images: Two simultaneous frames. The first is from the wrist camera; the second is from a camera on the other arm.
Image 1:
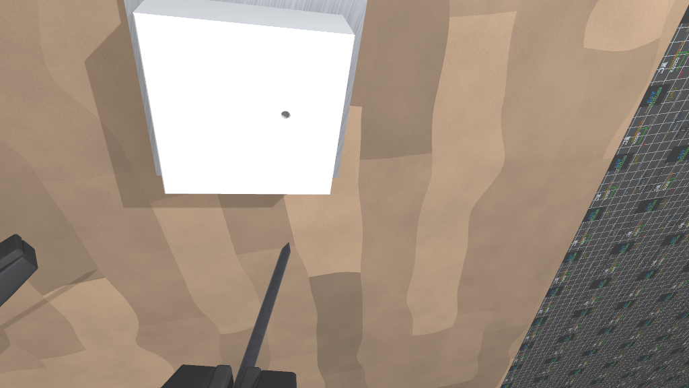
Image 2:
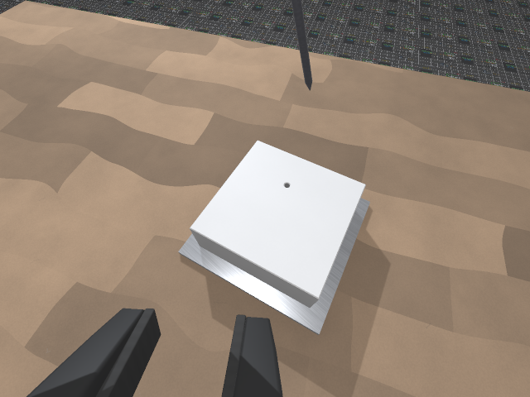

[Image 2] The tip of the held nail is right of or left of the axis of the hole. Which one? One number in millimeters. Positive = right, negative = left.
+3.2
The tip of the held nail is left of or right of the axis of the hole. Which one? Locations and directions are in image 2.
Right
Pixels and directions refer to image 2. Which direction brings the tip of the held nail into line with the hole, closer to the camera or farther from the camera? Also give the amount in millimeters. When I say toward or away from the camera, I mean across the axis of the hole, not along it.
Farther, 3.6 mm
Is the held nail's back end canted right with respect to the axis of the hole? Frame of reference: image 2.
No
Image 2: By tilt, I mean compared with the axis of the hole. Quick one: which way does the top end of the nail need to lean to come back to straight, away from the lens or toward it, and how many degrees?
Away from the lens, 11°
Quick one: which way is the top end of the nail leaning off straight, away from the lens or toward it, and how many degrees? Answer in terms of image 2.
Toward the lens, 11°
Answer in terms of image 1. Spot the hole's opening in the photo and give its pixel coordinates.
(285, 115)
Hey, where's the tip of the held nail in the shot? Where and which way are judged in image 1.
(288, 243)
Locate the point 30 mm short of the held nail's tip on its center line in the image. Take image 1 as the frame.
(259, 330)
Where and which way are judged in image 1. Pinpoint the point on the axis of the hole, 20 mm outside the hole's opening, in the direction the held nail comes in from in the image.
(288, 143)
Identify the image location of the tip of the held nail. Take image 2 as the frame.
(309, 90)
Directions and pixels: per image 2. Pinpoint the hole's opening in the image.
(287, 185)
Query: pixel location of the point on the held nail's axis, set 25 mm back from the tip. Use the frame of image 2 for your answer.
(298, 16)
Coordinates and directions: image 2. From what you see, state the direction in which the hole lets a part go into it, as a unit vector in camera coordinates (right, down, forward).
[-0.01, 0.52, 0.85]
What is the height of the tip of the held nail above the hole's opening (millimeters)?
63.5 mm
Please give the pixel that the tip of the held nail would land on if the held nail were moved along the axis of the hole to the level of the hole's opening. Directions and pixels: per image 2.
(291, 191)
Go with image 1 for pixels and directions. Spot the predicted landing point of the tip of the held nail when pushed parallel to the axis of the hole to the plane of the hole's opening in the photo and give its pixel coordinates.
(278, 124)
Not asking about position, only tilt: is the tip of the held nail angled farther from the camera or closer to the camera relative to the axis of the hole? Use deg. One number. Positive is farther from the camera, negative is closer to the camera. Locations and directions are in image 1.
+12
